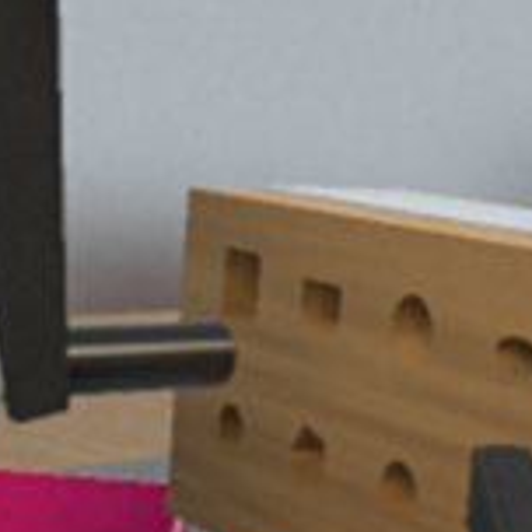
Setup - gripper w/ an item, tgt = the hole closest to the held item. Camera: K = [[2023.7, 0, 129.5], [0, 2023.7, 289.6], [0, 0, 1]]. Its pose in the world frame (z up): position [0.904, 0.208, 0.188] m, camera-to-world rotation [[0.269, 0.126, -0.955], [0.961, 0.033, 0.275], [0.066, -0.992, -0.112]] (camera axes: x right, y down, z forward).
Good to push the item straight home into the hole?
No. Tilt the item's back end 11° farther from the camera, pivoting on its tip. Shift the item 3.8 mm up in the image and 7.1 mm farther from the camera. Then guide it straight in.
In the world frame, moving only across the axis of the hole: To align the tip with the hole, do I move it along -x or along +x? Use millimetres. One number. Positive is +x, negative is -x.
-7.5
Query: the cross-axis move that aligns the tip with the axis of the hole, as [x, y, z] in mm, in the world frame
[-7.5, -1.5, 2.6]
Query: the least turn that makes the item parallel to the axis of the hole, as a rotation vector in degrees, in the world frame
[0, 0, -11]
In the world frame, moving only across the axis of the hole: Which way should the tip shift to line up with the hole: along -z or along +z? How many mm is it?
+z, 2.6 mm
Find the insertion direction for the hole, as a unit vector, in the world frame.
[-0.19, 0.98, 0.00]
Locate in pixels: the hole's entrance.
x=411, y=329
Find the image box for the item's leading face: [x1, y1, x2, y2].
[205, 329, 237, 378]
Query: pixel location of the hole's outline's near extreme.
x=432, y=329
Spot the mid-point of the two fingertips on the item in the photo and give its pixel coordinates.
x=11, y=402
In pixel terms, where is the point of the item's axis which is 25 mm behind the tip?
x=90, y=360
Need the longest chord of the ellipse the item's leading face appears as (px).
49 px
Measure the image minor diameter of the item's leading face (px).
31 px
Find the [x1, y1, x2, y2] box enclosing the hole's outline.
[391, 293, 432, 364]
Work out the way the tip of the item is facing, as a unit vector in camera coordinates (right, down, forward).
[0.79, -0.02, 0.61]
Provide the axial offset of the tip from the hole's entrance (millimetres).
40.5 mm
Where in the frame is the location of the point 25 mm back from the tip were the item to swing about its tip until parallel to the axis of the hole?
x=74, y=354
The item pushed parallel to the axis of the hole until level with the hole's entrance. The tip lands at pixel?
x=437, y=352
